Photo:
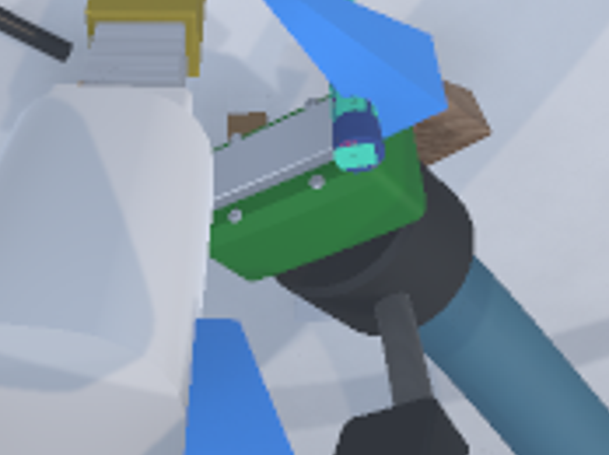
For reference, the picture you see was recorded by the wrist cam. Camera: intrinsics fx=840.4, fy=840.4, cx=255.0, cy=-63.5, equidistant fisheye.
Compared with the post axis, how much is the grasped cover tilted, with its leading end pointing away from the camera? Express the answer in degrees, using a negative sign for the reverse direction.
11
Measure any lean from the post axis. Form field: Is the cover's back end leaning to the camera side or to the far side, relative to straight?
The back end leans 11° to the camera side.
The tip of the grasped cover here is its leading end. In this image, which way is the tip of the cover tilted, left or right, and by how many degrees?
Right, 4 degrees
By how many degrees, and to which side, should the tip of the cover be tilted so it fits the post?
4° to the left
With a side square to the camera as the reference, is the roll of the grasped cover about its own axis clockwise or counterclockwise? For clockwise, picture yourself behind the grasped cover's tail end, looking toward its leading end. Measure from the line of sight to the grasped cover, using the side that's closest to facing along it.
Counterclockwise
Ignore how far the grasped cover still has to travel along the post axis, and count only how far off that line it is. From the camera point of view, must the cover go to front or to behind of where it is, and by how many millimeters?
To behind, 4.0 mm
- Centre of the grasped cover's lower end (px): (124, 132)
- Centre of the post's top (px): (132, 106)
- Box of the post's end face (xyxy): [81, 81, 181, 131]
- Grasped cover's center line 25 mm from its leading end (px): (103, 203)
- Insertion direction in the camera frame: [0.00, -0.50, 0.86]
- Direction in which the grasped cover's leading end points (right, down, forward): [0.02, -0.32, 0.95]
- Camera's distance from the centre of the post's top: 18.9 cm
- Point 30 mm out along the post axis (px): (115, 207)
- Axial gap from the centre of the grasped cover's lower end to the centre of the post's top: 12.6 mm
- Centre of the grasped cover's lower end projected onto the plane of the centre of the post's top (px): (131, 93)
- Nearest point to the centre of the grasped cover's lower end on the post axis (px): (125, 146)
